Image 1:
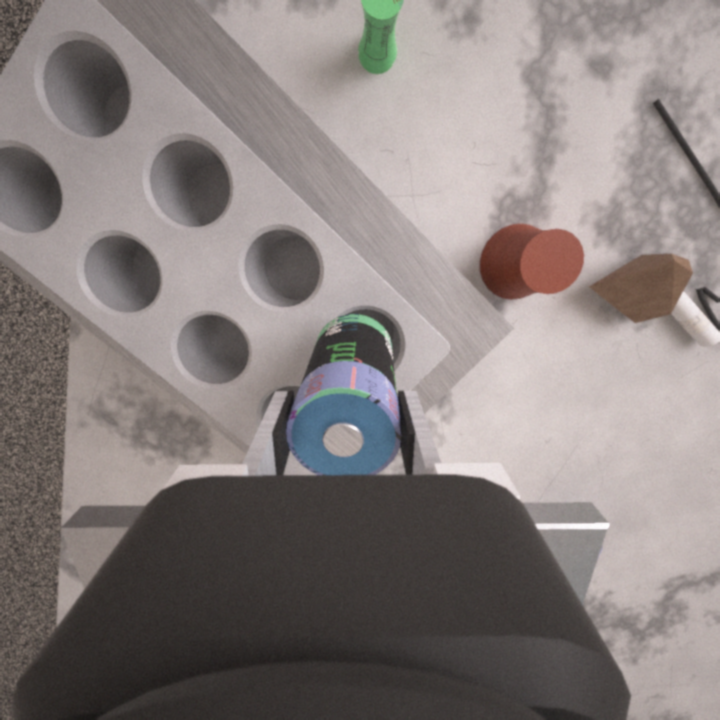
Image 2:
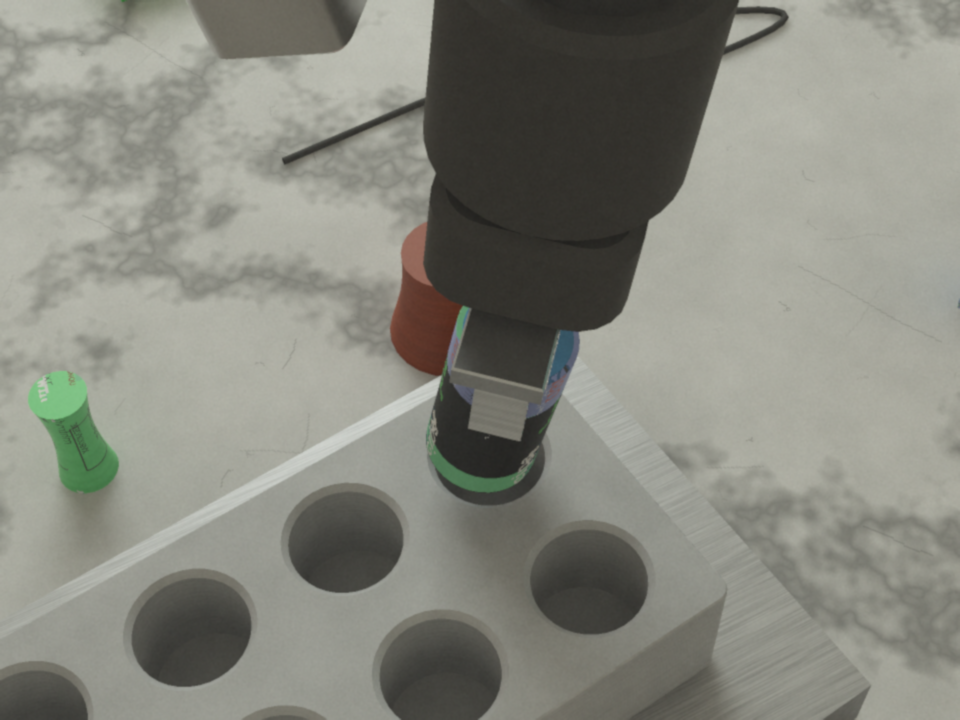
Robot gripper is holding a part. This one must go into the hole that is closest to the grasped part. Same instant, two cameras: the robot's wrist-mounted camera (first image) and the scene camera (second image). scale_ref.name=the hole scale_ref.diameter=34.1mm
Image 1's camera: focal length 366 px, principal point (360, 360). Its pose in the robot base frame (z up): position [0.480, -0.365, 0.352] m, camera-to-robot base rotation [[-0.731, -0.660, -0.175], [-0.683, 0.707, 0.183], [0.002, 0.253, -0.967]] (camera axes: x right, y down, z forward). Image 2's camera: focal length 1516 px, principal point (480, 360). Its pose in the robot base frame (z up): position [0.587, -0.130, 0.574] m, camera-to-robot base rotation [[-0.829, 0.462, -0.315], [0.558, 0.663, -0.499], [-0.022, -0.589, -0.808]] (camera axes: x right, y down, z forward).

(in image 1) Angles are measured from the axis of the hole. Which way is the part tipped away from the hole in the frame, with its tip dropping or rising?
rising
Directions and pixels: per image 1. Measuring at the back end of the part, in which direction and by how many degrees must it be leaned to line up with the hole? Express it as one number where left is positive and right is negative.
-2.1°
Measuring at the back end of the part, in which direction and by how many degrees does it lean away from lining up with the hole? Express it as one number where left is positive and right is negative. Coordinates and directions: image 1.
+2.1°
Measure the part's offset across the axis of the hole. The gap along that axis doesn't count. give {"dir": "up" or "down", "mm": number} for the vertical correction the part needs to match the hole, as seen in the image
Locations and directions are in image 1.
{"dir": "down", "mm": 1.2}
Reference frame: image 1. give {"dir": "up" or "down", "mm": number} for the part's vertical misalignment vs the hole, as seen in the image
{"dir": "up", "mm": 1.2}
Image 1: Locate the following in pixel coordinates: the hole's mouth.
(365, 346)
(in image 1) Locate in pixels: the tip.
(353, 349)
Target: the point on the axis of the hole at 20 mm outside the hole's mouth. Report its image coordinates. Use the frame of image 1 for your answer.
(365, 356)
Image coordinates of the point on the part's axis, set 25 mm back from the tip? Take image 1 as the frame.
(350, 377)
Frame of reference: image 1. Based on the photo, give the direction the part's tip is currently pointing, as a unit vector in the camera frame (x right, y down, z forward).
[0.03, -0.44, 0.90]
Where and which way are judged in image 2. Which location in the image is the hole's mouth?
(489, 454)
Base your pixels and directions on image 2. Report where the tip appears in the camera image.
(480, 443)
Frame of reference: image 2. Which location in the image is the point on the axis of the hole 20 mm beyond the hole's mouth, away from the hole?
(488, 417)
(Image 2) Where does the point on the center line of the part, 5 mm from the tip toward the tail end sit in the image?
(483, 435)
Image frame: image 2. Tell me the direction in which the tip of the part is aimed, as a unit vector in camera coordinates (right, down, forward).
[-0.16, 0.51, 0.84]
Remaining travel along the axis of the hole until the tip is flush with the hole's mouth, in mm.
13.3 mm
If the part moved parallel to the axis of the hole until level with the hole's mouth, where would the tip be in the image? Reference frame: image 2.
(481, 466)
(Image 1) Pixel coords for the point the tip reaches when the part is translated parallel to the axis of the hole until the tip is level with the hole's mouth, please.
(354, 343)
